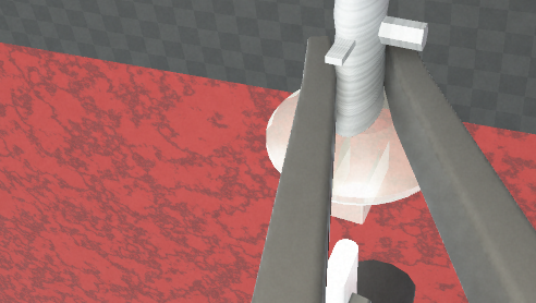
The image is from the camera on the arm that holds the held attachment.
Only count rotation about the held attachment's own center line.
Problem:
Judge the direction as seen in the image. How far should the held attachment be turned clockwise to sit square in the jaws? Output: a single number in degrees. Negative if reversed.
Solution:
-24.5
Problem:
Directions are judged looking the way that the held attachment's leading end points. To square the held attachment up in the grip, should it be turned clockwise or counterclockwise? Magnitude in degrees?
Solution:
24.5° counterclockwise
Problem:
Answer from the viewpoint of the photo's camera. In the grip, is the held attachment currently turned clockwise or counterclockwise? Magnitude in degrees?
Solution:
24.5° clockwise
